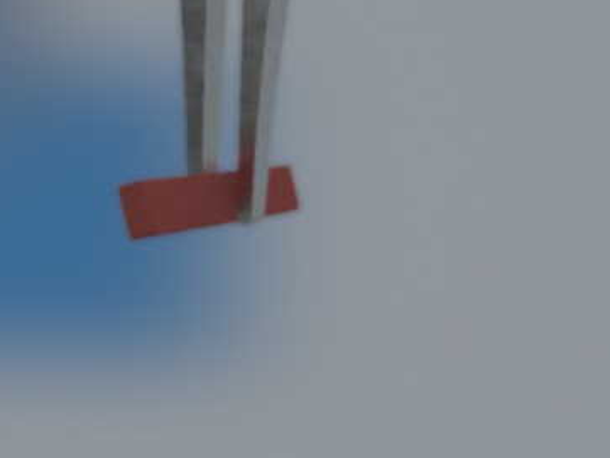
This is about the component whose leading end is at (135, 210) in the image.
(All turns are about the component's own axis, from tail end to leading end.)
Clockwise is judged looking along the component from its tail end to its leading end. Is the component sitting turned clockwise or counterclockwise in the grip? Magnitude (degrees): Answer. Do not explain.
Clockwise, 17°
